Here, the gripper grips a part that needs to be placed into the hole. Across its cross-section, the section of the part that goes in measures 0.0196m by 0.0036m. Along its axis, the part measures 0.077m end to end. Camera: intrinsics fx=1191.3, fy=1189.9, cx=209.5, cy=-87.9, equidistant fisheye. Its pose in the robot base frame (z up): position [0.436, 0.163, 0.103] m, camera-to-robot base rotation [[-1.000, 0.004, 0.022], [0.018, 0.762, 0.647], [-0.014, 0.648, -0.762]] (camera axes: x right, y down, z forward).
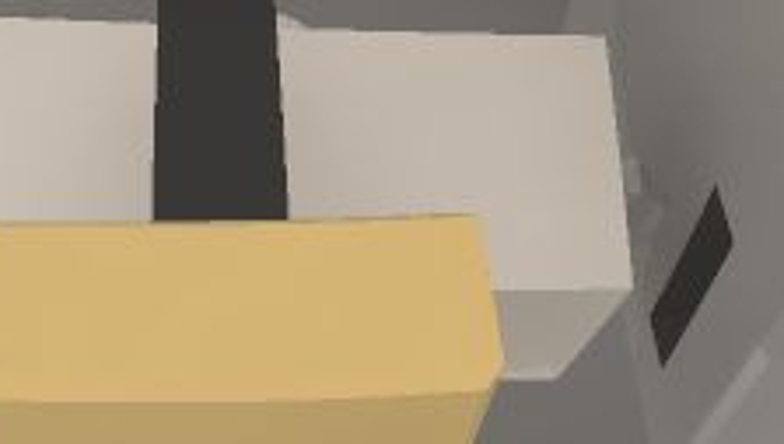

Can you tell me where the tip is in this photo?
(656, 218)

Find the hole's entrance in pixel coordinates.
(688, 283)

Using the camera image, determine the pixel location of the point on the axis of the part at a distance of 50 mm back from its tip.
(133, 208)

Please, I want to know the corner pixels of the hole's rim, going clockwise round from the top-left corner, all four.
(715, 183), (734, 243), (661, 370), (649, 316)

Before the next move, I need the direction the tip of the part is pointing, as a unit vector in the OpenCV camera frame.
[1.00, 0.03, -0.07]

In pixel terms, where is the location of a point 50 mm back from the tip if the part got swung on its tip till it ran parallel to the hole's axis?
(130, 232)

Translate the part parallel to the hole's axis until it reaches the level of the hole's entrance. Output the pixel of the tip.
(665, 218)

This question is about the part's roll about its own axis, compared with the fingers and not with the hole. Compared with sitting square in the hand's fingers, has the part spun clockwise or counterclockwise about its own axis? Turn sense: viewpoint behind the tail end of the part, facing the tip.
clockwise

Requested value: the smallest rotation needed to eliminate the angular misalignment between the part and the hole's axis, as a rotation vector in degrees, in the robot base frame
[0, -3, 0]

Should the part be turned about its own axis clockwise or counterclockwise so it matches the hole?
counterclockwise

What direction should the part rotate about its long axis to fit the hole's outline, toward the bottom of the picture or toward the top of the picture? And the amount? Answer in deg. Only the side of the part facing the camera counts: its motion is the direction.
up, 12.3°

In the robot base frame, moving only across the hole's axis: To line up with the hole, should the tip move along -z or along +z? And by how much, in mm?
+z, 8 mm

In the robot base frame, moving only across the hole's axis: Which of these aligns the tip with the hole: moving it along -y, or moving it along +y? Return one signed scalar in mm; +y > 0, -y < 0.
-1

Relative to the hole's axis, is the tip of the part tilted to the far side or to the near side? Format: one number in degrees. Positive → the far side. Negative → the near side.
-2.0

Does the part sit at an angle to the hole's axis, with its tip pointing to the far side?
no

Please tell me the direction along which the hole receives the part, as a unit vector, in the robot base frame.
[-1.00, 0.00, 0.00]

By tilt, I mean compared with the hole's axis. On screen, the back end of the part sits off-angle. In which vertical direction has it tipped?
Up

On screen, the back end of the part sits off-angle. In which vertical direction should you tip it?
Down

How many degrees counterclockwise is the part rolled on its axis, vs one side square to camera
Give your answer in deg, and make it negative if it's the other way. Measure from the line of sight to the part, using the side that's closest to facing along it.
+22.8

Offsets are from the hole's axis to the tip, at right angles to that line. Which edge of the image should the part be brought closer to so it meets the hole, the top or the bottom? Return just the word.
bottom

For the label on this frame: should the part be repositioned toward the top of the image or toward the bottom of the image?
Bottom

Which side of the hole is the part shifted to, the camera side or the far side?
The far side, 5 mm.

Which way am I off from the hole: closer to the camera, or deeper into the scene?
Deeper into the scene.

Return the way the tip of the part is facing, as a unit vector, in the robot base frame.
[-1.00, 0.00, 0.06]
